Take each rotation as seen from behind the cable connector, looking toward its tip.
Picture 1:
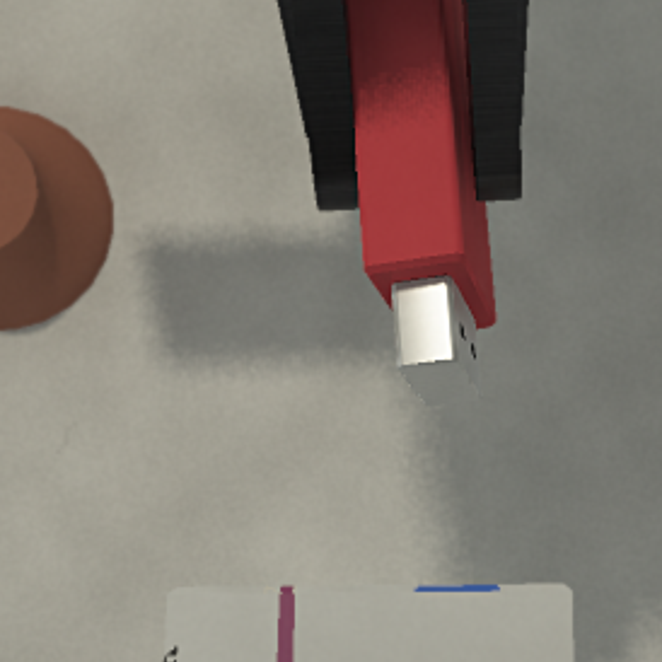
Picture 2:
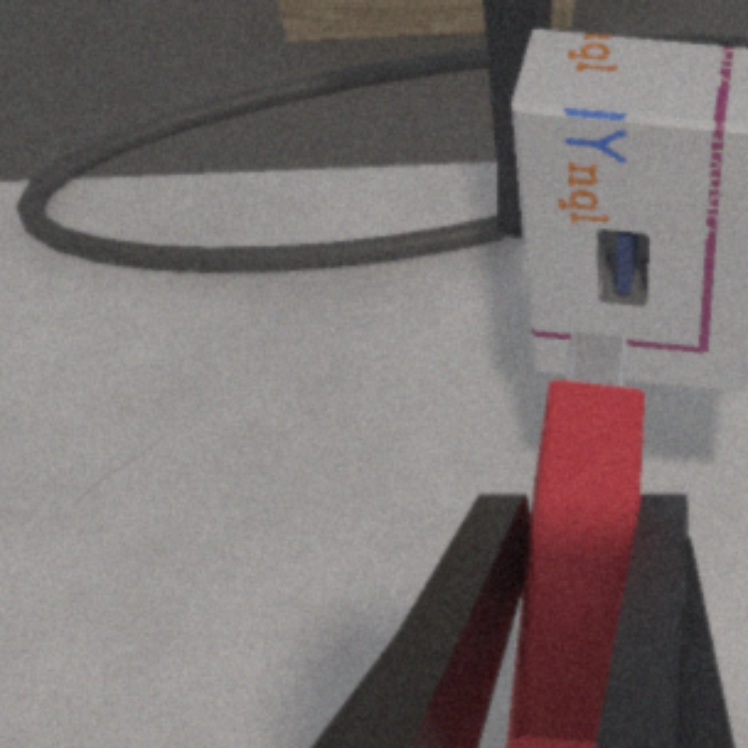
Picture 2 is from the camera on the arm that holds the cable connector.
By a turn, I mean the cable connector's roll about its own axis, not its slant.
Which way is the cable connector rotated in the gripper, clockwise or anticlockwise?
Clockwise
